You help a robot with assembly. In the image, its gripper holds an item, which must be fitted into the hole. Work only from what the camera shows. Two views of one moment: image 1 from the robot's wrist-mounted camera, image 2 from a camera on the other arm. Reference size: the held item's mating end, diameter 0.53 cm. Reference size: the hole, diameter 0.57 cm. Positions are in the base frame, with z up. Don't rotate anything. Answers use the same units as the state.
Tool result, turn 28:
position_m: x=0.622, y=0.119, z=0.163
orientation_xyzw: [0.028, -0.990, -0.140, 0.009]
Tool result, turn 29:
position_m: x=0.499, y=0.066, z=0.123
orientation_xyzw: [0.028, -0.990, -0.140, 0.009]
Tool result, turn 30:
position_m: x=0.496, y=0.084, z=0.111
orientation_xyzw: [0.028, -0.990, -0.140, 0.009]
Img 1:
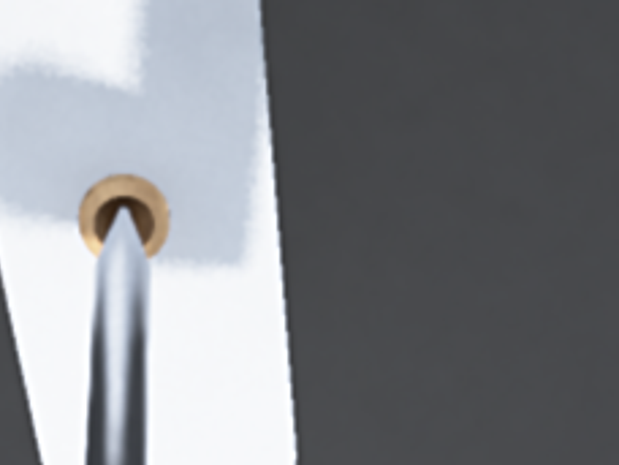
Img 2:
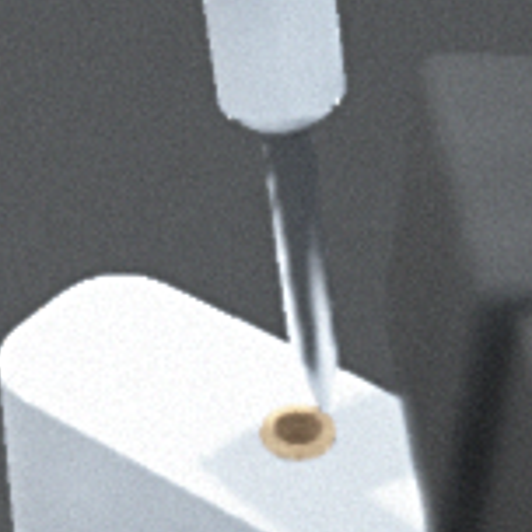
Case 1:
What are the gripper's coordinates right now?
x=0.496, y=0.084, z=0.111

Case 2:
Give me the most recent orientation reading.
[0.028, -0.990, -0.140, 0.009]

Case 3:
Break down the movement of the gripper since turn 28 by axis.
x=-0.126, y=-0.035, z=-0.052

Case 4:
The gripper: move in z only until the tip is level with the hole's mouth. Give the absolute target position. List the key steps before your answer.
Now at x=0.496, y=0.084, z=0.111
Move by x=0.000, y=0.000, z=-0.005
x: 0.496 + 0.000 = 0.496
y: 0.084 + 0.000 = 0.084
z: 0.111 - 0.005 = 0.106
Answer: x=0.496, y=0.084, z=0.106

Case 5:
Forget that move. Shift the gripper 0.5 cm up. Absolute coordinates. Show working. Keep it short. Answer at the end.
Now at x=0.496, y=0.084, z=0.111
Move by x=0.000, y=0.000, z=0.005
x: 0.496 + 0.000 = 0.496
y: 0.084 + 0.000 = 0.084
z: 0.111 + 0.005 = 0.116
Answer: x=0.496, y=0.084, z=0.116
